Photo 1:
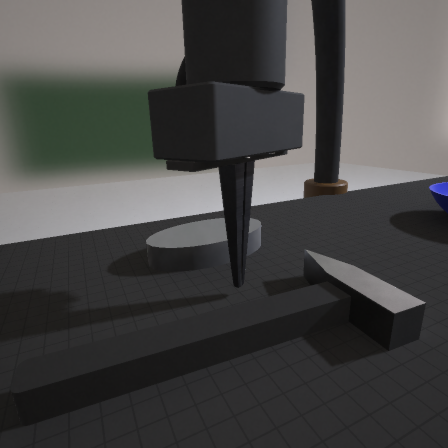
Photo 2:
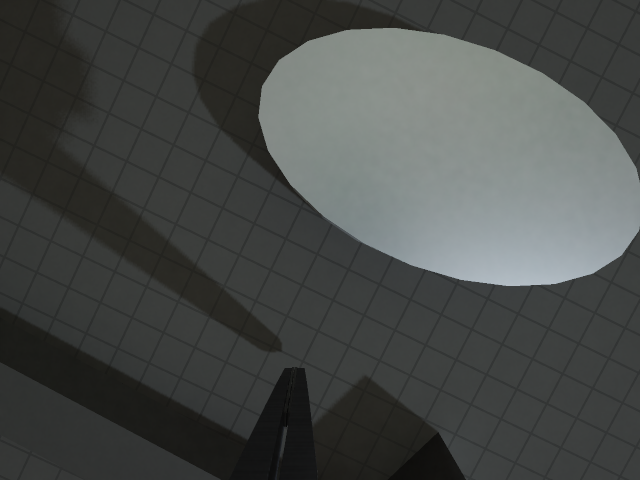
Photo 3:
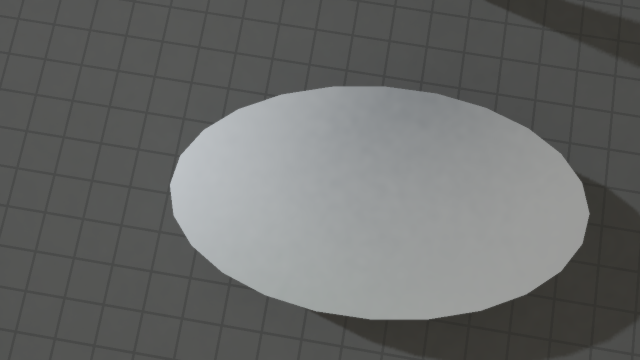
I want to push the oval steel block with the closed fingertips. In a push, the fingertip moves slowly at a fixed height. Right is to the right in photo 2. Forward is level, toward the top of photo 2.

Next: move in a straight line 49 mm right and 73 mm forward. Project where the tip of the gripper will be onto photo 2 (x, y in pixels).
[415, 197]

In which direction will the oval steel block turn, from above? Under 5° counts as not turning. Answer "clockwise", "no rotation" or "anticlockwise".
no rotation
